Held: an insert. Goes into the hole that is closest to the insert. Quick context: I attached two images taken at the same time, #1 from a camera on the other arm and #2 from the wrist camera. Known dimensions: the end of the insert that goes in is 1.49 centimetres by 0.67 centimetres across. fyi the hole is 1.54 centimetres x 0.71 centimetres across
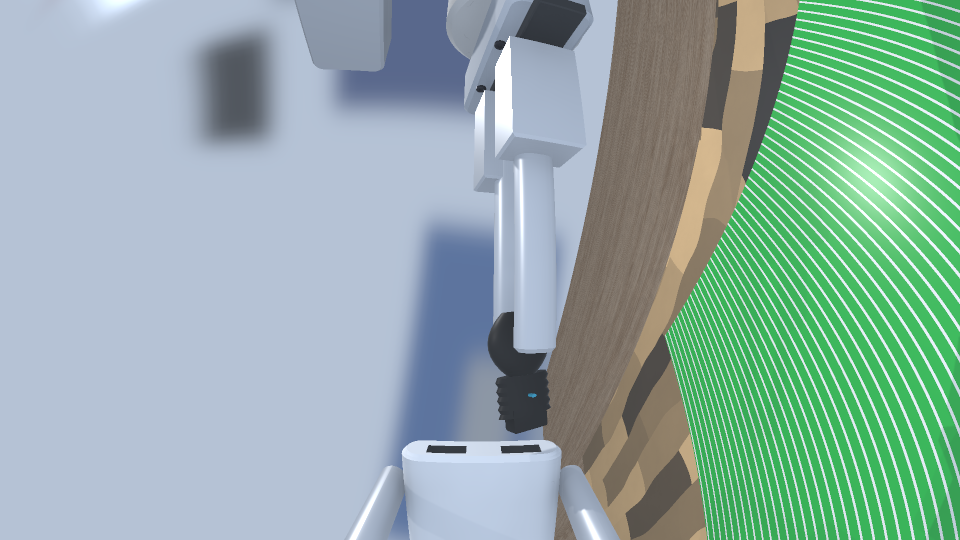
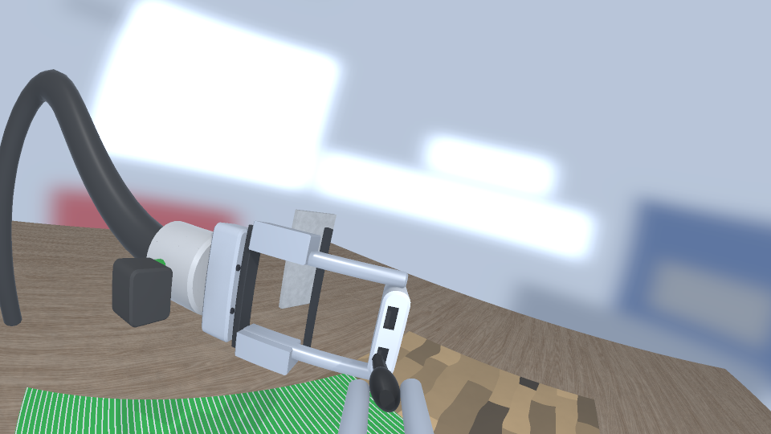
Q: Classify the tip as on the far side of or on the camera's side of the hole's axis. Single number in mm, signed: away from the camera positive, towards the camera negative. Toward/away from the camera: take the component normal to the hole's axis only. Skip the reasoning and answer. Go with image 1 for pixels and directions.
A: +0.3
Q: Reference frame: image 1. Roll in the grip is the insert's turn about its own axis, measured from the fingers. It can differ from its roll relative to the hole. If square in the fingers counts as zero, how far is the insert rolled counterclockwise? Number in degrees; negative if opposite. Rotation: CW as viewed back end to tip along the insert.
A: +14
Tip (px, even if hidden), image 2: (380, 366)
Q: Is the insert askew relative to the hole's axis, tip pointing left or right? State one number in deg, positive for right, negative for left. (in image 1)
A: +6
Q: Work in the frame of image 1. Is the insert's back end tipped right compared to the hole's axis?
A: No
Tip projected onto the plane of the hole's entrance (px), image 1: (526, 448)
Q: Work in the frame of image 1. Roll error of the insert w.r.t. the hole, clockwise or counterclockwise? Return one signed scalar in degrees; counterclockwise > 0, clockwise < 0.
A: +27
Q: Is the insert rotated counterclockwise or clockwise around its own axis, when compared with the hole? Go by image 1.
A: Counterclockwise
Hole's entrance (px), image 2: (381, 357)
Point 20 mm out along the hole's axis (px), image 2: (380, 371)
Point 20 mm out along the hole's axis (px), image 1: (521, 401)
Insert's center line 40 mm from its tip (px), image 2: (386, 395)
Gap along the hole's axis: 9.1 mm
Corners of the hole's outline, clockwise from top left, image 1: (500, 445), (538, 444), (541, 451), (501, 453)
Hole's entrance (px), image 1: (520, 449)
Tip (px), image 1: (527, 427)
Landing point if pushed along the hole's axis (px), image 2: (380, 360)
